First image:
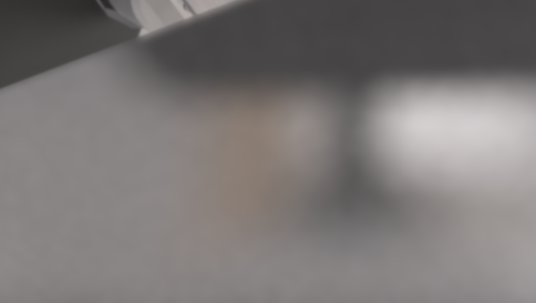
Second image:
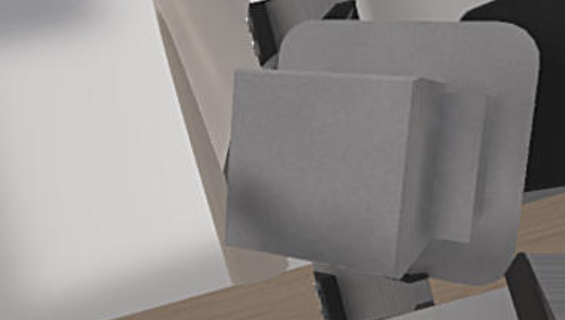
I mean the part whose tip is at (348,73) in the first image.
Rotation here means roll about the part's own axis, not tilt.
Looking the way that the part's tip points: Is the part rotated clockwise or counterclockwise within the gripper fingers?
counterclockwise
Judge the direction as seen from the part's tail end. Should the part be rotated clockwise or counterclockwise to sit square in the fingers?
clockwise
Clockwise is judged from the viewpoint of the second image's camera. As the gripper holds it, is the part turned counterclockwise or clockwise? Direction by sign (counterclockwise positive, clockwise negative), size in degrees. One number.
-20
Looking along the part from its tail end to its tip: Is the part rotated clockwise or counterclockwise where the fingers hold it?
counterclockwise
